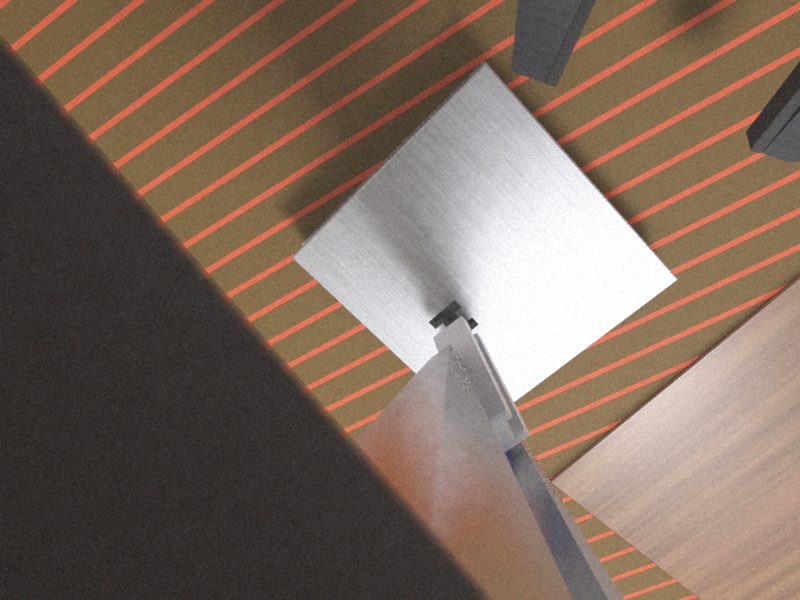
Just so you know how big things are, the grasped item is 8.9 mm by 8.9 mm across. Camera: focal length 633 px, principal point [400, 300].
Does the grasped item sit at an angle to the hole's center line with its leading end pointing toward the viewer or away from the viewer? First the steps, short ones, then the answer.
Leading end at [457, 336]
30 mm back along its center line: [490, 412]
If it were straight, that would be at [456, 401]
The difference has a component of 12.9 px away from the viewer
At about 4.24 px/mm, that's 12.9 / 4.24 = 3.0 mm
Its back end leans asin(3.0 / 30) = 6° that way, so its leading end points toward the viewer
So: Toward

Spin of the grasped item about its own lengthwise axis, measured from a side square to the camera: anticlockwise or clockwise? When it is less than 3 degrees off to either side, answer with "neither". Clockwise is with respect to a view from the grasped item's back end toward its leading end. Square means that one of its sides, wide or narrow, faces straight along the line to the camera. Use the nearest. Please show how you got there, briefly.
Across its leading end, its midline runs from [444, 346] to [469, 327]
Square to the camera, that would run from [442, 343] to [471, 330]
So it's rolled about 16° anticlockwise
So: Anticlockwise

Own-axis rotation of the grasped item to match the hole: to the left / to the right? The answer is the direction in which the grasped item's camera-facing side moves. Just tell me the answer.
Left

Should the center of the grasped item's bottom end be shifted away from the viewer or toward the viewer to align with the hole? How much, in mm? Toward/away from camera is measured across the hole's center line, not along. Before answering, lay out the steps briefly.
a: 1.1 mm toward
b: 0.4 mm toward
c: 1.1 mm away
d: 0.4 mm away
Leading end at [457, 336], hole at [453, 323]
Gap along the axis ≈ 5.6 mm
Pushed straight in, it lands at [457, 327]
Its miss has a component of 4.0 px away from the viewer
Scale that way ≈ 3.59 px/mm
Offset = 4.0 / 3.59 = 1.1 mm
So: a

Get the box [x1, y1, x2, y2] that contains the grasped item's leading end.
[436, 319, 477, 354]

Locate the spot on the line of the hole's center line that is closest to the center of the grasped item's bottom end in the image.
[453, 332]
